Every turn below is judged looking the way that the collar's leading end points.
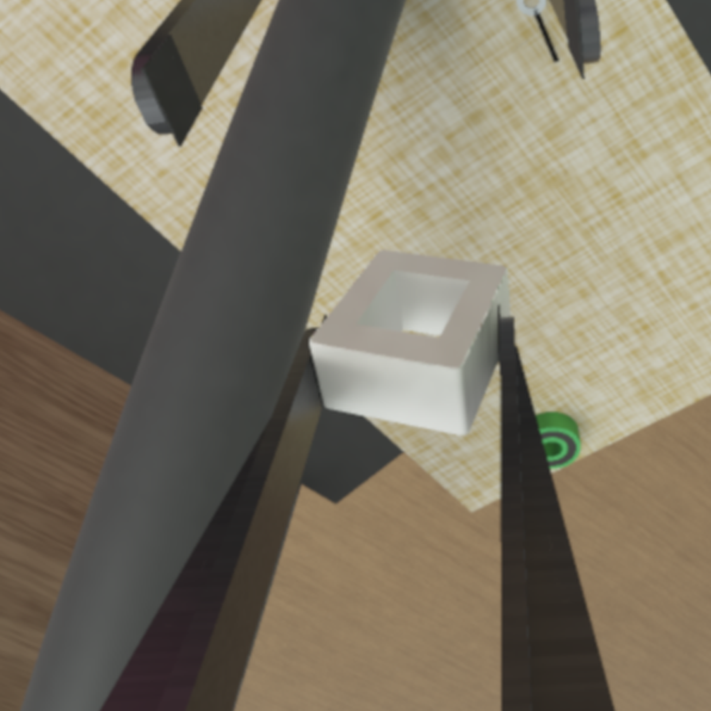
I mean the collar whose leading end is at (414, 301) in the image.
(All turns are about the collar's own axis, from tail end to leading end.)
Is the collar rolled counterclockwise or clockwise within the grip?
Counterclockwise
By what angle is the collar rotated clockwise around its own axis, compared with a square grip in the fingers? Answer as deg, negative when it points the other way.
-17
